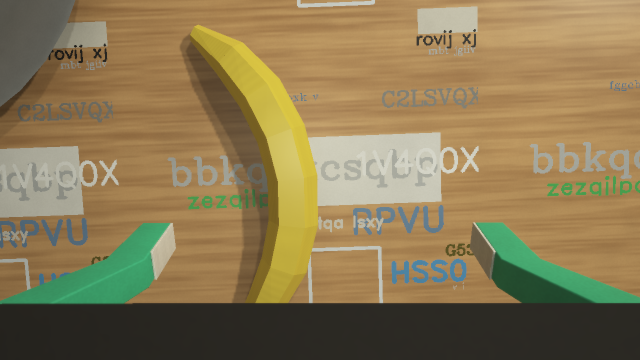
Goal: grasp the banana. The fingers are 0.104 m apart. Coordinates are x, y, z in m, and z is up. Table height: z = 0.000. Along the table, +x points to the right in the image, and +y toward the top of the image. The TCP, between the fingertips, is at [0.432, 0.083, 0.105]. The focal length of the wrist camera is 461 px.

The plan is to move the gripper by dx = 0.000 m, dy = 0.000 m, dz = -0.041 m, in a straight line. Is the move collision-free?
Yes.
